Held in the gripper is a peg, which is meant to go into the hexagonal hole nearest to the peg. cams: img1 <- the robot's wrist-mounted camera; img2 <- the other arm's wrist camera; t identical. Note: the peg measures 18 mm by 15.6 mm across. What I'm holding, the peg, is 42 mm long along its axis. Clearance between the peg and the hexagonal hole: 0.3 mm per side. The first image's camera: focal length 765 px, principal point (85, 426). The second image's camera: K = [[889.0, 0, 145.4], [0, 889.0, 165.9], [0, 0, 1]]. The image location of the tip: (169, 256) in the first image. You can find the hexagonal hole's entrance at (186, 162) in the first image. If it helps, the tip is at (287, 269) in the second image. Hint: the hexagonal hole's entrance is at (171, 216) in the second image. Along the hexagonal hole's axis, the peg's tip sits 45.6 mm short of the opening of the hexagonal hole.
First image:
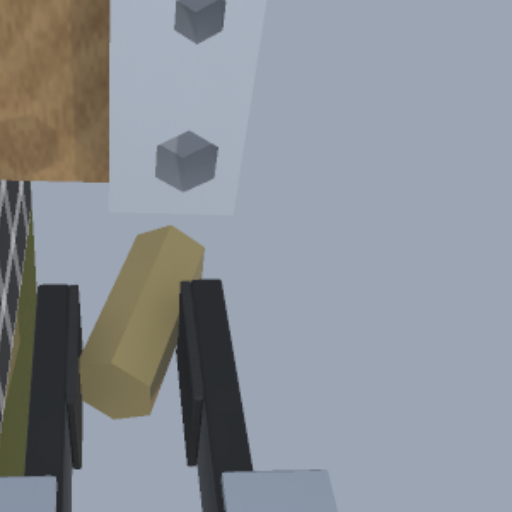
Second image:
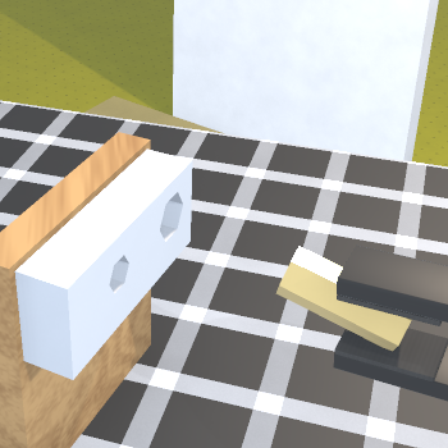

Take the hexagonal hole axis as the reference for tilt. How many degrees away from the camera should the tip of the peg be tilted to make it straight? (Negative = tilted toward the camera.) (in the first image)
2.1°
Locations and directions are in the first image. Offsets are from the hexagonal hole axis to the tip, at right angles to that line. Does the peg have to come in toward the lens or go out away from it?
out
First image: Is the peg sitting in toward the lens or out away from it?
in
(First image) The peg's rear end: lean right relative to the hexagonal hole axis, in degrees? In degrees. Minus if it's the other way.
-15.8
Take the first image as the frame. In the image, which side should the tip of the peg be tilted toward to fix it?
Left
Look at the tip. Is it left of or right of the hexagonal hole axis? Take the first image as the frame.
Left
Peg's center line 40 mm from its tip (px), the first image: (115, 386)
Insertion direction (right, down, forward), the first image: [0.07, -0.78, 0.63]
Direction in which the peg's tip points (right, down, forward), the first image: [0.33, -0.77, 0.54]
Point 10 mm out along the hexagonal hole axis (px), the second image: (197, 224)
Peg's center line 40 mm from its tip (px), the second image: (399, 325)
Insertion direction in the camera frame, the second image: [-0.88, -0.23, 0.41]
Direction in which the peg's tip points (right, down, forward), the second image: [-0.88, -0.43, 0.21]
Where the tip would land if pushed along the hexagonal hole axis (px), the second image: (166, 233)
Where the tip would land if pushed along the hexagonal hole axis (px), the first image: (170, 147)
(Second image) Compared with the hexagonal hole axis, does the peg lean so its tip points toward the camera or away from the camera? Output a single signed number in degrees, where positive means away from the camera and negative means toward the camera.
-12.2
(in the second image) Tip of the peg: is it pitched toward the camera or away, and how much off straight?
Toward, 12.2°
